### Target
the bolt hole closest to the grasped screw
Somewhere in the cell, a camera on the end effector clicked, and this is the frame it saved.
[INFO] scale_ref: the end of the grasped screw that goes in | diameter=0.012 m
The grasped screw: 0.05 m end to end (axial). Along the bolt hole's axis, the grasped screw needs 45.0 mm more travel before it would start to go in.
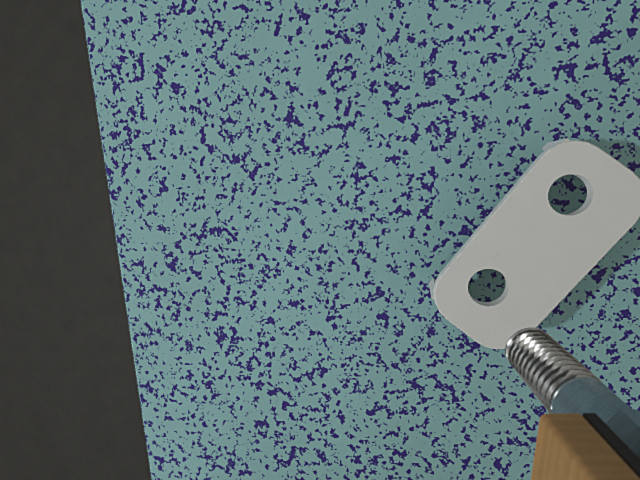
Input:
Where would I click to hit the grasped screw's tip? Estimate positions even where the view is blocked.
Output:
[528, 348]
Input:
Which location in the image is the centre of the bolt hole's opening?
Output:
[488, 287]
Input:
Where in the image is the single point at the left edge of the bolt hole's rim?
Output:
[467, 286]
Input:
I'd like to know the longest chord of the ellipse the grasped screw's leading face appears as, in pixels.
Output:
48 px
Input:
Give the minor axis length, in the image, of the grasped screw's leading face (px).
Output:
40 px
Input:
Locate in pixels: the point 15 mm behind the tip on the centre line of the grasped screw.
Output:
[560, 382]
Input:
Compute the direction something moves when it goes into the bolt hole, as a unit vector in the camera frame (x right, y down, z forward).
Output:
[0.20, -0.15, 0.97]
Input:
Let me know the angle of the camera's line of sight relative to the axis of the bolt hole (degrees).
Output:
17.7 degrees
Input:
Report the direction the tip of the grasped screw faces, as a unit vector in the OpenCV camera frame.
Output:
[0.00, -0.25, 0.97]
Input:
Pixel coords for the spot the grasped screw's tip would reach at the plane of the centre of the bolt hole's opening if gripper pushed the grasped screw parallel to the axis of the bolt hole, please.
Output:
[493, 296]
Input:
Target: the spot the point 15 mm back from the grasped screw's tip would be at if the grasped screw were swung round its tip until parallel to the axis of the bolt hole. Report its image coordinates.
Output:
[547, 376]
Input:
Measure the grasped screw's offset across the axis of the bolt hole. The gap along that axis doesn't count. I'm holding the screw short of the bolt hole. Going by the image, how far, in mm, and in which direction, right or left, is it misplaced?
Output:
2 mm, right
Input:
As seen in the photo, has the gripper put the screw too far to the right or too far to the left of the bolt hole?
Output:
It has put it too far to the right.
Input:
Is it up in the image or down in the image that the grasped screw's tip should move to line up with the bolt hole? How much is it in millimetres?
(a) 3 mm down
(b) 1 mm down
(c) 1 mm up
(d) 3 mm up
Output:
d
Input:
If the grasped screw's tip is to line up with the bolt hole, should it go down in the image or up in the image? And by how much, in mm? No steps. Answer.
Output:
Up, 3 mm
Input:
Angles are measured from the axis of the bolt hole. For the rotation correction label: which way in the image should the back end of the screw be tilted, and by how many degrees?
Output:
Left, 11.4°
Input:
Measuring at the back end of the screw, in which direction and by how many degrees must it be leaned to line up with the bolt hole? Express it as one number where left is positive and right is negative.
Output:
+11.4°
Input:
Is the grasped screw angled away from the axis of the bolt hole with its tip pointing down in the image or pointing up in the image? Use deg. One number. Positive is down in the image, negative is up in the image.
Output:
-5.3
